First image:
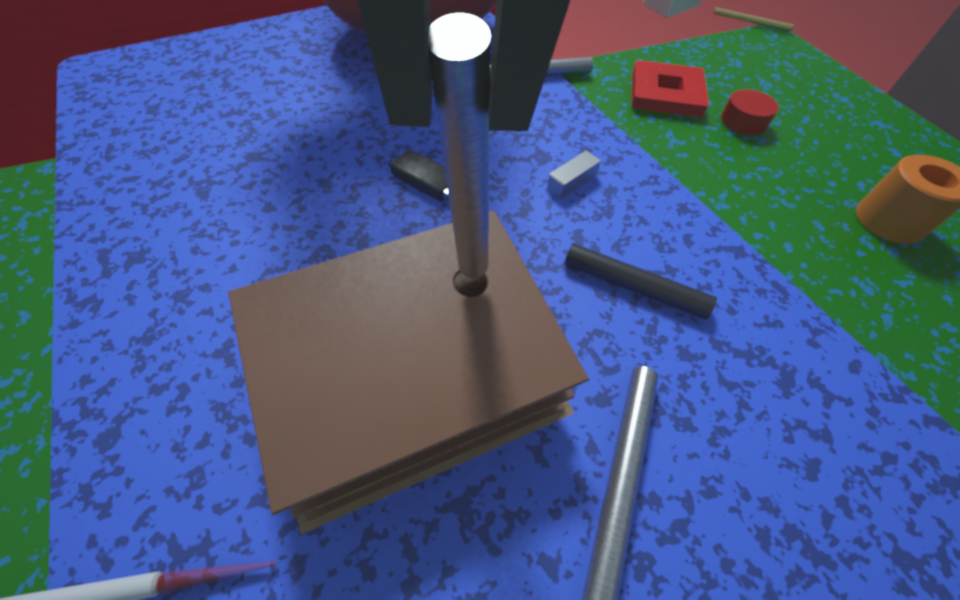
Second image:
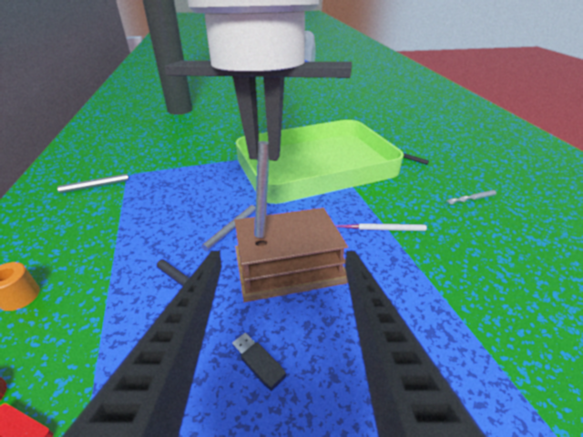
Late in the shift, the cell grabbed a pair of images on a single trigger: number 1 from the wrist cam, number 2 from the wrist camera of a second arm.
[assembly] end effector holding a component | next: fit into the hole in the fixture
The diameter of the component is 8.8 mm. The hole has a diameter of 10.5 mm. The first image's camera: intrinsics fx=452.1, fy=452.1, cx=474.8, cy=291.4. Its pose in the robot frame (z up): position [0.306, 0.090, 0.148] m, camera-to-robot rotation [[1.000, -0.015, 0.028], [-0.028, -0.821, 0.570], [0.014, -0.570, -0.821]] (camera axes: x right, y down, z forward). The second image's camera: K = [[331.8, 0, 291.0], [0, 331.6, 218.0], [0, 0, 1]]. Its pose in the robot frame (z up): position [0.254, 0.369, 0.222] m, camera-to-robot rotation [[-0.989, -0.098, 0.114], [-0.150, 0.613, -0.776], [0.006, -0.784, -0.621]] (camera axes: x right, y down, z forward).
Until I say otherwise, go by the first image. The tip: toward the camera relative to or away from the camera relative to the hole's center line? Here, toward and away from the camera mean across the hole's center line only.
away

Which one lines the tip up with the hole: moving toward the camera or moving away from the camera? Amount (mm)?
toward, 1.1 mm

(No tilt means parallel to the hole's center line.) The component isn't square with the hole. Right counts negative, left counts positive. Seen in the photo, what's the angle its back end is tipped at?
3.9°

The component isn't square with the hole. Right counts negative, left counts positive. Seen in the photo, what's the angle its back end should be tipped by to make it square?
-3.9°

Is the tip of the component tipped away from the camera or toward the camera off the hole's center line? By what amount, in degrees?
away, 8.6 deg
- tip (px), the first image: x=473, y=264
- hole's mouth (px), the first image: x=470, y=281
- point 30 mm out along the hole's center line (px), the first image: x=476, y=220
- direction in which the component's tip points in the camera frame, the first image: [0.02, 0.36, 0.93]
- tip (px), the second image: x=259, y=234
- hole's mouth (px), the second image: x=261, y=242
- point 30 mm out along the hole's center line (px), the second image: x=258, y=211
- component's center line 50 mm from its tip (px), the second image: x=262, y=176
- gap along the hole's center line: 8.2 mm
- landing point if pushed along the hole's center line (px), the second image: x=260, y=242
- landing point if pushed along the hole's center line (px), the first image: x=472, y=278

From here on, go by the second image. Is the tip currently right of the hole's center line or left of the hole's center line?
left
